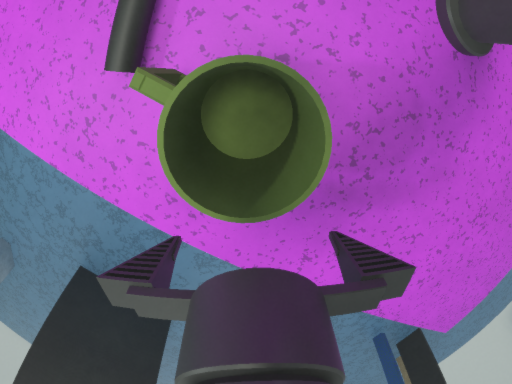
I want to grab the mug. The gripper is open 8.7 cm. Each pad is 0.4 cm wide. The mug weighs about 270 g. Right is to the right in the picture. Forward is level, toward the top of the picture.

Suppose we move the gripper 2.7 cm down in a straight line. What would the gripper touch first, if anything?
Nothing
